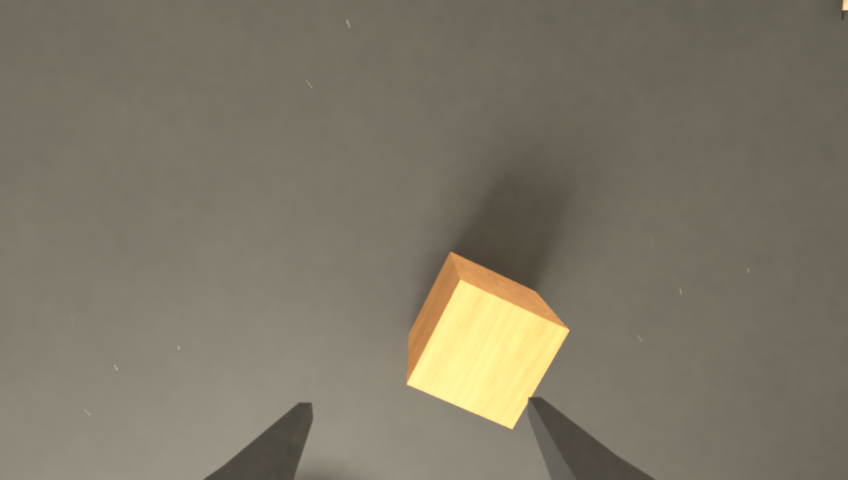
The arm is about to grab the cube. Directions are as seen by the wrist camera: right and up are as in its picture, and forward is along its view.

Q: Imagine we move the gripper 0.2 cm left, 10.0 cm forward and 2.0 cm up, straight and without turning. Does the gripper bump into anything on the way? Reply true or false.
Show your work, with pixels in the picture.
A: Path of the gripper's tip: (420, 407) to (418, 297)
Height above the table: 10.7 cm to 0.5 cm
After 5.5 cm, a finger hits the cube at (495, 326).
Answer: true
